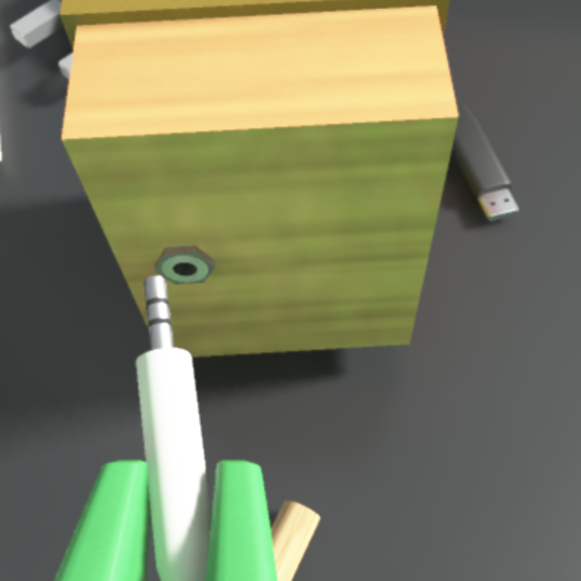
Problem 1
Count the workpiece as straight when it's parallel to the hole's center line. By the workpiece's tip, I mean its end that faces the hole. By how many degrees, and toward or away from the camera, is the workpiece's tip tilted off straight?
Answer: 4 degrees, toward the camera.

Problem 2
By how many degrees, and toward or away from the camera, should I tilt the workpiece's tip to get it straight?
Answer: 4 degrees, away from the camera.

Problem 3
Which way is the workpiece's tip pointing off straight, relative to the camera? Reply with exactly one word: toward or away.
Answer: toward

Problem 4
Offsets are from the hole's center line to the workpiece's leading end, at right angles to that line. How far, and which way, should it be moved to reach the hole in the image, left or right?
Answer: 4.8 mm right

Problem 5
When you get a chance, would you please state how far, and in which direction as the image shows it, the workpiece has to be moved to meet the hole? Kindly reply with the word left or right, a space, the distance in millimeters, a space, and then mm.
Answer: right 4.8 mm

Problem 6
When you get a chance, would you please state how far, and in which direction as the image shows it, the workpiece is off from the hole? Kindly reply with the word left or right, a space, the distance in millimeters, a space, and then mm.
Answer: left 4.8 mm

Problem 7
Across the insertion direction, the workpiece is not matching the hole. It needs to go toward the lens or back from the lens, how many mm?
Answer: Back from the lens, 4.4 mm.

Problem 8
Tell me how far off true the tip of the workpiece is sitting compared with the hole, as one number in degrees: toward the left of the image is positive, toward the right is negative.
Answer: 8°

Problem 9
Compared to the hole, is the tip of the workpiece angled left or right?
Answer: Left.

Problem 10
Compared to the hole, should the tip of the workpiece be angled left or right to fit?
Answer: Right.
